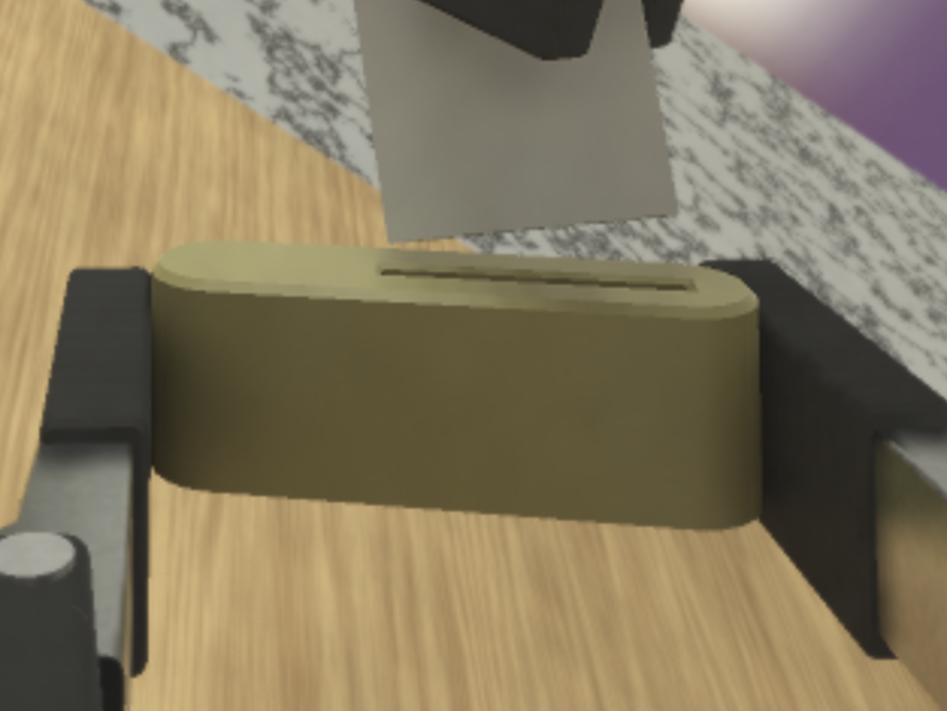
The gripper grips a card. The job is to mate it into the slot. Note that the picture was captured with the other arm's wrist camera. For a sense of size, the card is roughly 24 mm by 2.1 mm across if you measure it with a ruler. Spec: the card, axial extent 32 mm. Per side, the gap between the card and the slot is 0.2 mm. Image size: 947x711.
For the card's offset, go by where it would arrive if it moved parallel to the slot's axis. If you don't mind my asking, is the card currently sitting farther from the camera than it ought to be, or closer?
farther

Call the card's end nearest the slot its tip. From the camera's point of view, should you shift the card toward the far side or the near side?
The near side

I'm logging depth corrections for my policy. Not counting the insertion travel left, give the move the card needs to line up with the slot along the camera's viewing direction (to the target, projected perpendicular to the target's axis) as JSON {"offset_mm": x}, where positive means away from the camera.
{"offset_mm": -4}

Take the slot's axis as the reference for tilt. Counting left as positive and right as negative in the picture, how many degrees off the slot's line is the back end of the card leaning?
9°

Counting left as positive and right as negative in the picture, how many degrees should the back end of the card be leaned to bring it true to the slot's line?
-9°

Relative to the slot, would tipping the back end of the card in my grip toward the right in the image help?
Yes

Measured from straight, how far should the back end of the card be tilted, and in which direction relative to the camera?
5°, toward the camera

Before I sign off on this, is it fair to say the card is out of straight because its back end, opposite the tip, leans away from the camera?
Yes
